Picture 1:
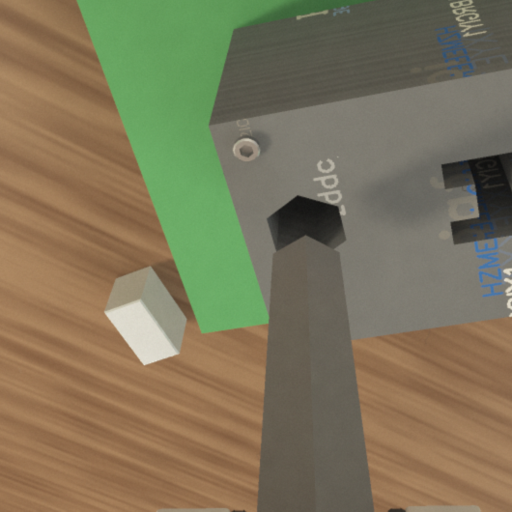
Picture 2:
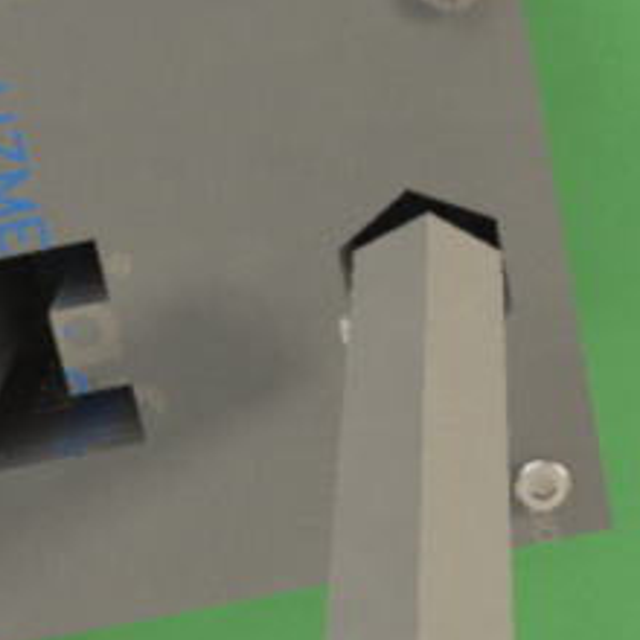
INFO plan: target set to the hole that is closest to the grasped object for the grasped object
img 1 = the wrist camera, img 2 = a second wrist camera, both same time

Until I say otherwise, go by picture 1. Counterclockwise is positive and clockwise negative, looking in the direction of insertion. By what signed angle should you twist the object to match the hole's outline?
+11.3°
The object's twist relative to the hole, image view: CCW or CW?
CW
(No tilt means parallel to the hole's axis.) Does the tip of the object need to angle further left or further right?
Further right
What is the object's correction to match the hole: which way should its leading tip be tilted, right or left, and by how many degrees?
Right, 1.5 degrees
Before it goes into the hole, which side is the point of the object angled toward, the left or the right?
It's angled toward the left.
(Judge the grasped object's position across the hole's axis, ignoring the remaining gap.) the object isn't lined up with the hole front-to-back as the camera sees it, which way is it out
back, away from the camera
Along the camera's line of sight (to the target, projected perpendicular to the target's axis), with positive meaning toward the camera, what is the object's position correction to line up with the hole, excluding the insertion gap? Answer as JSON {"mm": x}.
{"mm": 1.7}
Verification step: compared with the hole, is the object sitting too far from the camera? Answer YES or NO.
YES
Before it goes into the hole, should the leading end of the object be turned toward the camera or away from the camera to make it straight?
toward
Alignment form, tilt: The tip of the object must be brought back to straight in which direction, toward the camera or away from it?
The tip must be brought back 13.7° toward the camera.
